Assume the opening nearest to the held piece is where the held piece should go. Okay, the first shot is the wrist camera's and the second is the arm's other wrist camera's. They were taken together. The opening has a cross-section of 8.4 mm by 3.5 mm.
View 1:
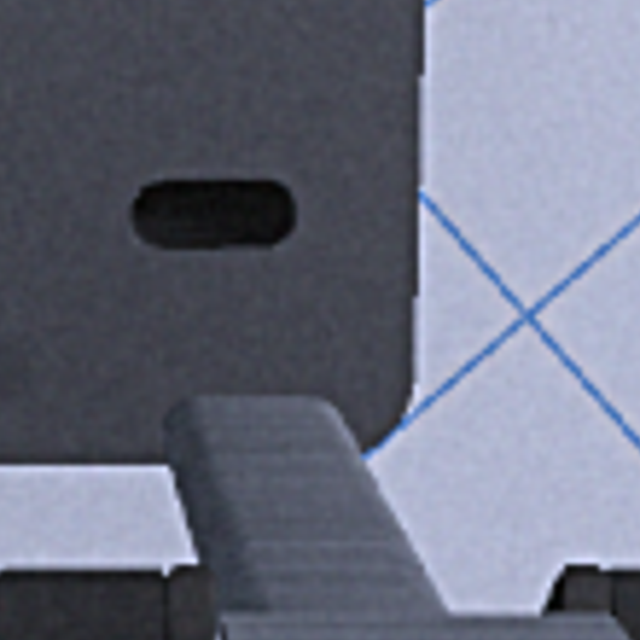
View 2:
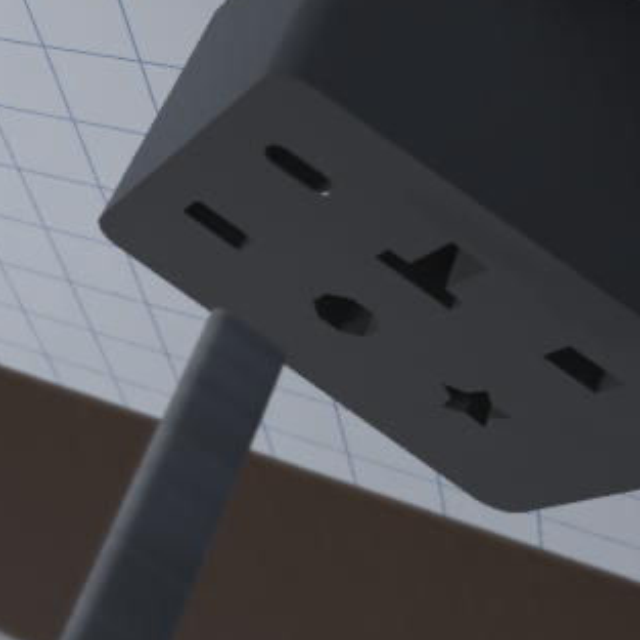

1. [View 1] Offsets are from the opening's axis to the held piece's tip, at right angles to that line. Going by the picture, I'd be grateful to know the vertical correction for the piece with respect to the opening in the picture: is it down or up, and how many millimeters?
Up, 6 mm
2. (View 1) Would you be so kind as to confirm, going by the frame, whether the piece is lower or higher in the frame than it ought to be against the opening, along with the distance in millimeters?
Lower, 6 mm
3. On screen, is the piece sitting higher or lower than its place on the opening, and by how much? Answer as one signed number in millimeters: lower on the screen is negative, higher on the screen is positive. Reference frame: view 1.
-6 mm
